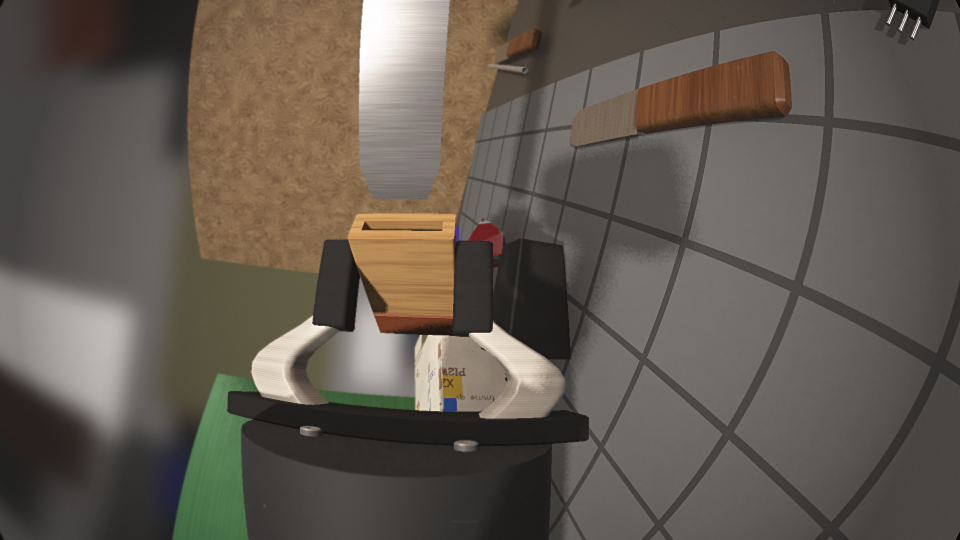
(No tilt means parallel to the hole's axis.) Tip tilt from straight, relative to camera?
18° toward the camera.
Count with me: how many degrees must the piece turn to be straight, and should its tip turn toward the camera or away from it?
18 degrees, away from the camera.
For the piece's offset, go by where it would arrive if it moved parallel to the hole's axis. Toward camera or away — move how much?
2 mm toward the camera.
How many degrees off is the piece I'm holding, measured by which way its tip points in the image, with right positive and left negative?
-7°
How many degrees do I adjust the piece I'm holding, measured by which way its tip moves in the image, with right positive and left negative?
7°
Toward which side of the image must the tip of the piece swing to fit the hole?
Right
